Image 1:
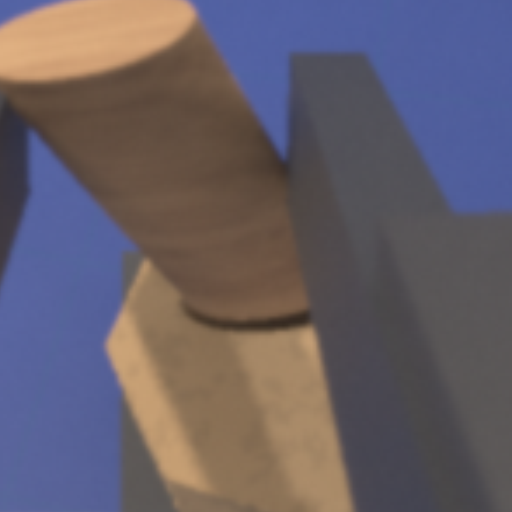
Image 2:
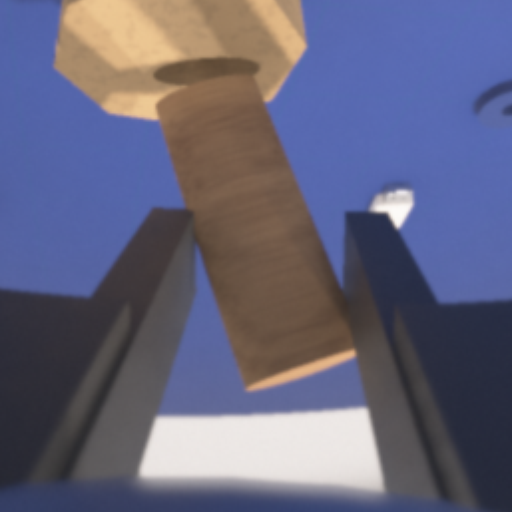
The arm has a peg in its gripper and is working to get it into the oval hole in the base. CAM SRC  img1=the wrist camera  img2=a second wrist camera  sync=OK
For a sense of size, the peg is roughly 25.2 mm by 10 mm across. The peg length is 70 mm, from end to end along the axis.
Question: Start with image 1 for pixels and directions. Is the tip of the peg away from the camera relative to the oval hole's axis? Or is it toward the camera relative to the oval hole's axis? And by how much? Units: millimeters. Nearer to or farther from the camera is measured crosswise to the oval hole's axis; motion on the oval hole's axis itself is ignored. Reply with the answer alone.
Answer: 1.5 mm toward
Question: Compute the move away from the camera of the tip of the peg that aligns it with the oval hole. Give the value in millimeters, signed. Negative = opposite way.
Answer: 1.5
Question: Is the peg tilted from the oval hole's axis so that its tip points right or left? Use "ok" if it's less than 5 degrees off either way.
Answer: Right
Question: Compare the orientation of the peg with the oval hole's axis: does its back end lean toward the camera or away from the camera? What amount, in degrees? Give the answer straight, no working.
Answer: 1 degree toward
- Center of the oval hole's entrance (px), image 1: (267, 297)
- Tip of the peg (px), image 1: (268, 287)
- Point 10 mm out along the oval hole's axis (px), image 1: (265, 271)
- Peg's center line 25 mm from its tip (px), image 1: (215, 218)
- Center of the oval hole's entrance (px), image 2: (206, 71)
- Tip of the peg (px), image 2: (205, 93)
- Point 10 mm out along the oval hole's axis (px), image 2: (207, 105)
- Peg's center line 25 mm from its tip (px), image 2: (236, 180)
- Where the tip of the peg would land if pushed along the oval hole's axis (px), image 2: (204, 68)
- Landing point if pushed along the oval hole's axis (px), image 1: (270, 306)
